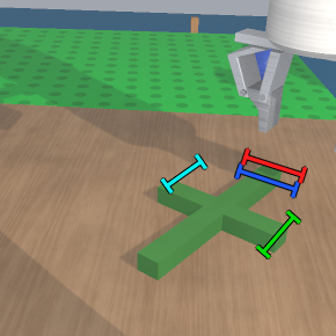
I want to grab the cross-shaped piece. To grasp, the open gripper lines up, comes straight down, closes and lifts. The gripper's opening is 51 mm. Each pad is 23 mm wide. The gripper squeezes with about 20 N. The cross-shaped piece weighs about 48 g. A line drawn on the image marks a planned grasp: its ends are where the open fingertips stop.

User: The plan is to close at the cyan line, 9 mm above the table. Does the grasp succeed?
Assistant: No
